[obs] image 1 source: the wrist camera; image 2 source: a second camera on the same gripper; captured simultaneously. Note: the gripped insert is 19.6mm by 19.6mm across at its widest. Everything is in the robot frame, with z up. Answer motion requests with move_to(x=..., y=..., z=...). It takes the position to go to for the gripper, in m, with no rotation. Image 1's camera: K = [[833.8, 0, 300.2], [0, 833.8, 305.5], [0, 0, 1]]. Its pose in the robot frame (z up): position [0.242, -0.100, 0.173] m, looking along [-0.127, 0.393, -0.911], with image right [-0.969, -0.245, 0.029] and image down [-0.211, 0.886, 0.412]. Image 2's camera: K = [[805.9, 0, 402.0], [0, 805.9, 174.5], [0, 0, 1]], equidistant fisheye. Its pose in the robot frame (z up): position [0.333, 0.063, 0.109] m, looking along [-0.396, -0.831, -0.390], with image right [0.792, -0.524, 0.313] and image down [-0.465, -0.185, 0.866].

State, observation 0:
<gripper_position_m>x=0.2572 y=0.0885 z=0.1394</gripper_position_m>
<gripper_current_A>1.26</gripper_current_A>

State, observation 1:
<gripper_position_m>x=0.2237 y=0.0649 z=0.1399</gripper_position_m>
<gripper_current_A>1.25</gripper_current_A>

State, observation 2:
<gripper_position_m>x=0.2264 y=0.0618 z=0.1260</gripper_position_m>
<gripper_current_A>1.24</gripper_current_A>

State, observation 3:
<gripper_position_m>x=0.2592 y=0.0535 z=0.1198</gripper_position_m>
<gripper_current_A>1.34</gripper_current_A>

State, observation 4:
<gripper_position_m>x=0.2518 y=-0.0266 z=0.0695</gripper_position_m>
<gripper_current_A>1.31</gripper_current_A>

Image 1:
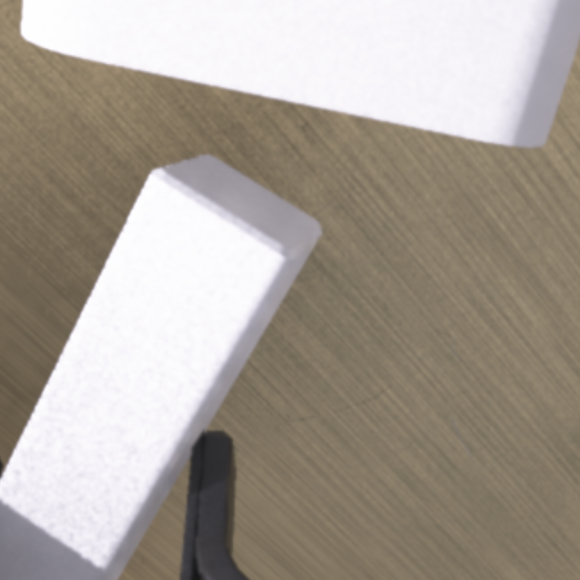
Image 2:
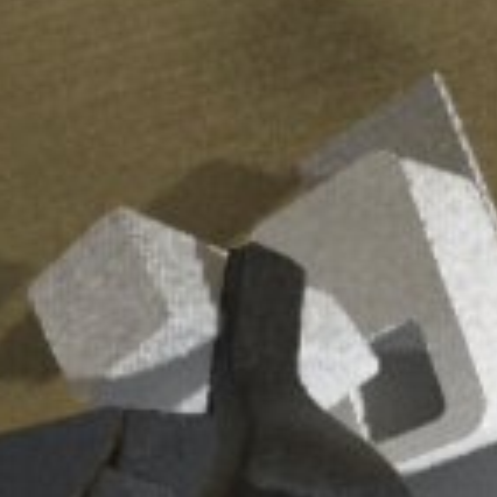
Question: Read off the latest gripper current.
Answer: 1.31 A

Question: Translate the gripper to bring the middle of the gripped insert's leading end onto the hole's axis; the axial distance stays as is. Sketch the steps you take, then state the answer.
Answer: Now at x=0.2518 y=-0.0266 z=0.0695
Move by x=0.0031 y=0.0001 z=0.0074
x: 0.2518 + 0.0031 = 0.2549
y: -0.0266 + 0.0001 = -0.0265
z: 0.0695 + 0.0074 = 0.0769
So: move_to(x=0.2549, y=-0.0265, z=0.0769)

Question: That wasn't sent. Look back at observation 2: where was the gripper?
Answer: x=0.2264 y=0.0618 z=0.1260
